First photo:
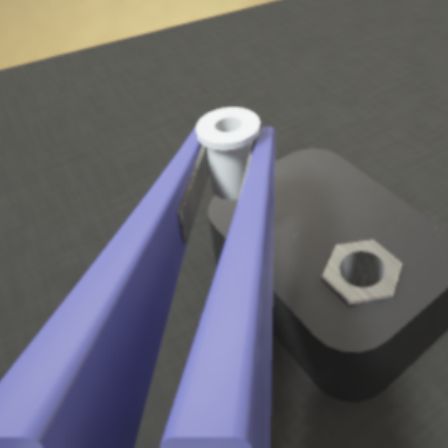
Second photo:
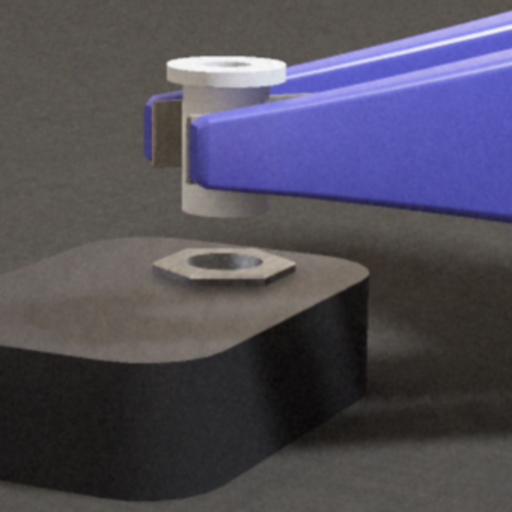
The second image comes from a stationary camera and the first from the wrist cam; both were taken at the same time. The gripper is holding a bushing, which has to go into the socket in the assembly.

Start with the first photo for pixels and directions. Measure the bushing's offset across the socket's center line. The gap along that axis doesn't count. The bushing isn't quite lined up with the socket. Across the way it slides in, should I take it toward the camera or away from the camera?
toward
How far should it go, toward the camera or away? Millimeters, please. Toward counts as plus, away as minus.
+17 mm
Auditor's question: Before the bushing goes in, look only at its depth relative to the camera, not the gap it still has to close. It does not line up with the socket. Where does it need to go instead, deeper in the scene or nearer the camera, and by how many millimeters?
Nearer the camera, 17 mm
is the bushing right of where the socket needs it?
no
